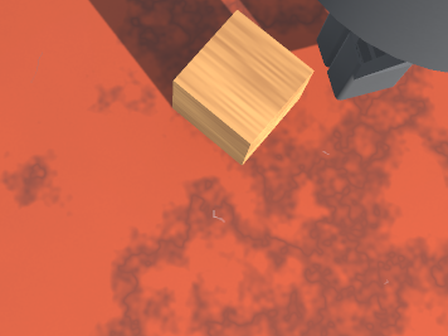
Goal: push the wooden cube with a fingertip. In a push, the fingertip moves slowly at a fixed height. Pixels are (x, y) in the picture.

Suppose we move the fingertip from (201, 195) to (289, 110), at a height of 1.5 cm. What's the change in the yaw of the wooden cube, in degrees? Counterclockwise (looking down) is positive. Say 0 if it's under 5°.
59
